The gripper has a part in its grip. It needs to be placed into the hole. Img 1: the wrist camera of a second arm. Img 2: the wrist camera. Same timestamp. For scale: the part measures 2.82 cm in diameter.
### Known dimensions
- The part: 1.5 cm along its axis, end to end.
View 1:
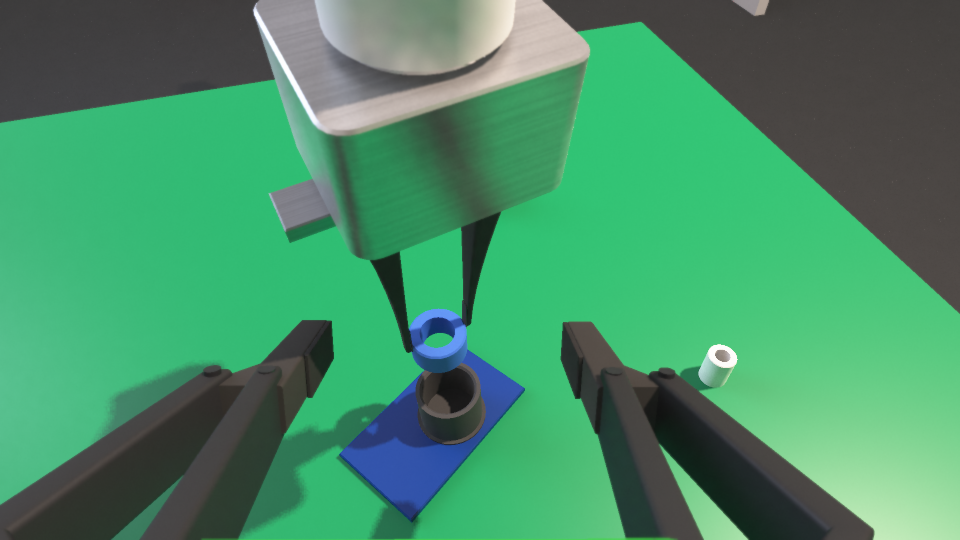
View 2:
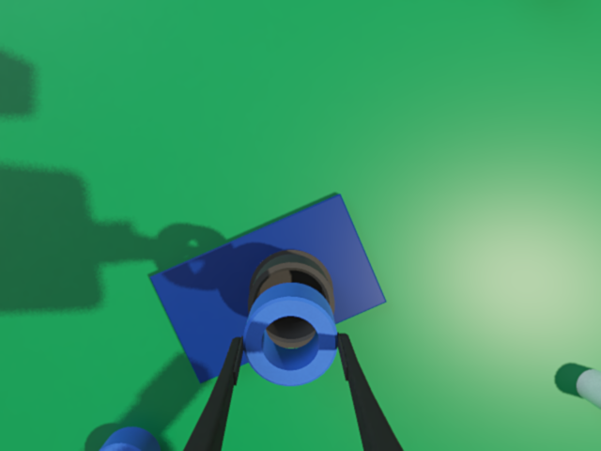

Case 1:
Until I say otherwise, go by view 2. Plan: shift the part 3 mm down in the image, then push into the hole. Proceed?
Not yet. Swing the part's tail end 5° up in the image, pivoting on its leading end. Then make that move, and guide it straight in.
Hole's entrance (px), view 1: (447, 388)
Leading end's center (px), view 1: (439, 347)
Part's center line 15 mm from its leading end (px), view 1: (437, 332)
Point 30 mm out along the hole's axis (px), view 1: (443, 358)
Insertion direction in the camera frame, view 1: [0.04, 0.67, 0.74]
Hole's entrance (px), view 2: (291, 305)
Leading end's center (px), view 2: (291, 324)
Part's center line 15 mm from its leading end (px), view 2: (290, 343)
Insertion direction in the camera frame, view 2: [-0.04, -0.07, 1.00]
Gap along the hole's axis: 36 mm
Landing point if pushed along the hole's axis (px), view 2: (291, 298)
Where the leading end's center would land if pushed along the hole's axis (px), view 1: (445, 384)
